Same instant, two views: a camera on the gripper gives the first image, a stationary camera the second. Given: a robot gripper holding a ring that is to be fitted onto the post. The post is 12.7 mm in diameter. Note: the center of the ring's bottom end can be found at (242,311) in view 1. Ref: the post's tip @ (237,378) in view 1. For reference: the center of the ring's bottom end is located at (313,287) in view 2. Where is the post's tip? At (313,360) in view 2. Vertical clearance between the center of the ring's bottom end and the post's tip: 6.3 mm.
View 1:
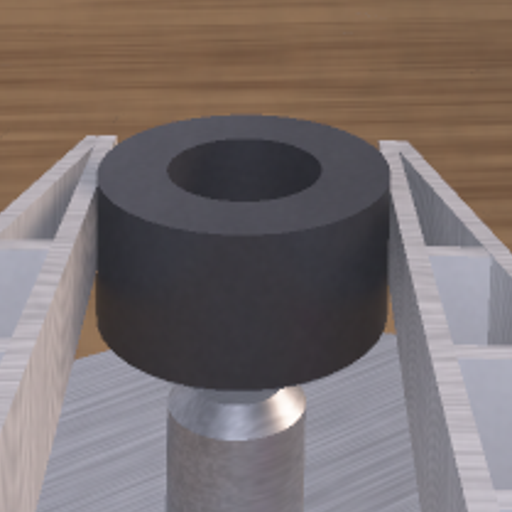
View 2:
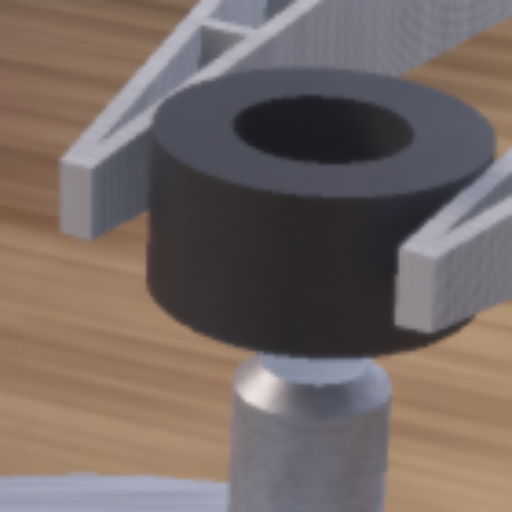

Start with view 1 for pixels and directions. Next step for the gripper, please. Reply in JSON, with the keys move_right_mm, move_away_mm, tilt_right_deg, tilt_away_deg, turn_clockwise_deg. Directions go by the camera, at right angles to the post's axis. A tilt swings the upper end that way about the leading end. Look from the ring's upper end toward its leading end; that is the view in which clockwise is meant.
{"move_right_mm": -0.3, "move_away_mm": 0.0, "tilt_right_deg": 0, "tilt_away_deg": 1, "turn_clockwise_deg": 0}
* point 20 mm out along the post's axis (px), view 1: (241,165)
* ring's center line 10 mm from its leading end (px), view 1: (244,205)
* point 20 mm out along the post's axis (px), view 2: (325,127)
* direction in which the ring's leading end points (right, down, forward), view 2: [-0.02, 0.91, 0.41]
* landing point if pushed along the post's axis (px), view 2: (309,359)
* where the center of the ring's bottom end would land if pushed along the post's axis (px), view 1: (241,378)
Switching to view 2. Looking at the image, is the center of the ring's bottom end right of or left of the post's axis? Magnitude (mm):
0 mm
